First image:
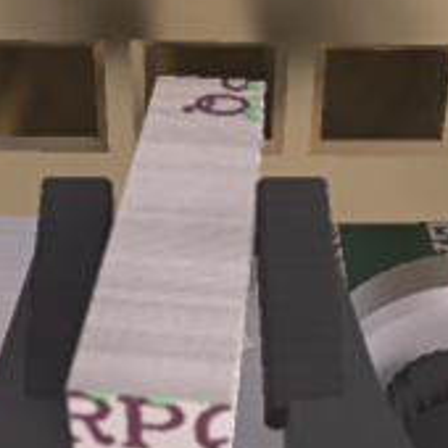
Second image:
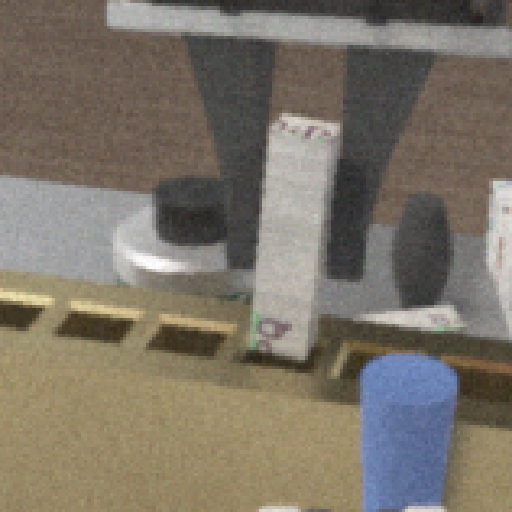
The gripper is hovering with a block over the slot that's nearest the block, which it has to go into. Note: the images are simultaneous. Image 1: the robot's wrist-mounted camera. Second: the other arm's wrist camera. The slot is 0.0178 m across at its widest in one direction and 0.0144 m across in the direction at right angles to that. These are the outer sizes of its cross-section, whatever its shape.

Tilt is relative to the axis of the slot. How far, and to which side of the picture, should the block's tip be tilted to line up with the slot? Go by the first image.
4.7° to the left

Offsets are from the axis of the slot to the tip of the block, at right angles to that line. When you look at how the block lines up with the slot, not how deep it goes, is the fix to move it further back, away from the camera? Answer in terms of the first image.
No
